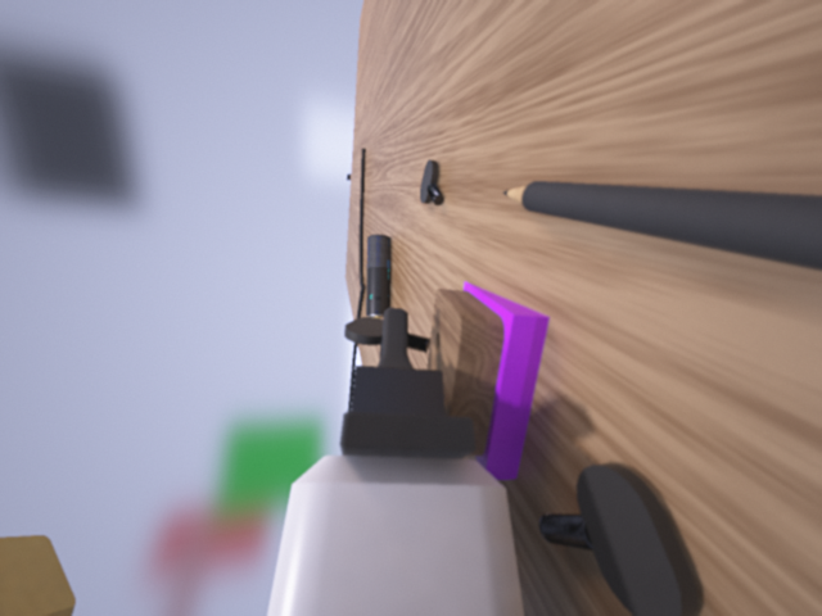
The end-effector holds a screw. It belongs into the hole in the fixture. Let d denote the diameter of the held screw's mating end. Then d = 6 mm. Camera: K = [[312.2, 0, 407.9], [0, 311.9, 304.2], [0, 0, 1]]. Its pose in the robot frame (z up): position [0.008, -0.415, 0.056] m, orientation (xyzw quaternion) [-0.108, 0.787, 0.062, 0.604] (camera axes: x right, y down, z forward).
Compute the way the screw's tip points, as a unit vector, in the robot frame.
[-0.51, 0.07, -0.86]
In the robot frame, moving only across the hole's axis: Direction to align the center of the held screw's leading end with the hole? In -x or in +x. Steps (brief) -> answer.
Move down in the image ≈ -1.0 mm, along [-0.34, 0.94, 0.07]
Move away from the camera ≈ 2.1 mm, along [0.92, 0.35, -0.18]
x: -1.0 × -0.34 + 2.1 × 0.92 = 2.3 mm
So: +x
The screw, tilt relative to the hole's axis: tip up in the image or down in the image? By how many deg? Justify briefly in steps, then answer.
Tip at x=428, y=345
30 mm back along its center line: x=352, y=325
If it were straight, that would be at x=343, y=339
The difference has a component of 15.1 px up in the image
At about 2.74 px/mm, that's 15.1 / 2.74 = 5.5 mm
Its tail end leans asin(5.5 / 30) = 11° that way, so its tip points down in the image
So: 11 deg down
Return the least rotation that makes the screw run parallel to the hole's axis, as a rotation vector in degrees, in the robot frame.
[-4, -20, 1]
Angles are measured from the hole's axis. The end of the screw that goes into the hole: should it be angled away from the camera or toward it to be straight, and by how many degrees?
Away from the camera, 17°
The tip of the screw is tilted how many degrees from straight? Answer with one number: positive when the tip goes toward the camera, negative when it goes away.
+17°
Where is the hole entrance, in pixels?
x=437, y=343
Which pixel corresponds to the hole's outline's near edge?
x=439, y=343
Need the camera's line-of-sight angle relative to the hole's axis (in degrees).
80
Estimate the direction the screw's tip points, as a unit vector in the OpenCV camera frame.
[0.95, 0.22, -0.24]
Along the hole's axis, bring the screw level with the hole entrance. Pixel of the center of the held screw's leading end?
x=438, y=346
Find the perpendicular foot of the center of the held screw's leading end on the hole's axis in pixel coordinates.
x=427, y=342
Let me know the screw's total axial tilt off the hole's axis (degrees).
20
